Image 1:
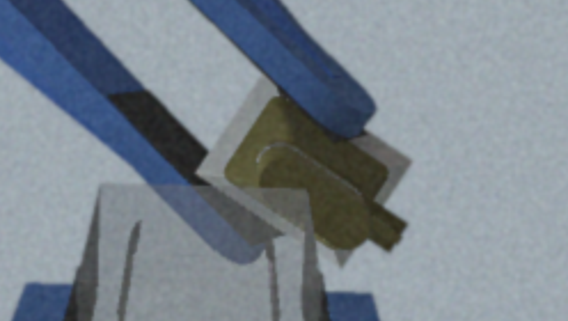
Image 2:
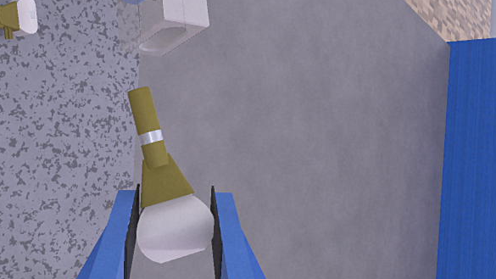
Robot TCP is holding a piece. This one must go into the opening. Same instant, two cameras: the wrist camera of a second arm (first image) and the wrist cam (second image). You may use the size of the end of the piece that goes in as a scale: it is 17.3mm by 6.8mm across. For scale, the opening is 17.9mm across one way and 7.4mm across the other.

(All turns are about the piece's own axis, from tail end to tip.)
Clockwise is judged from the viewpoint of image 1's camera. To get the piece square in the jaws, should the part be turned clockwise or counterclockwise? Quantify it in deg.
clockwise, 3°
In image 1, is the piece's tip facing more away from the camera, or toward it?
toward
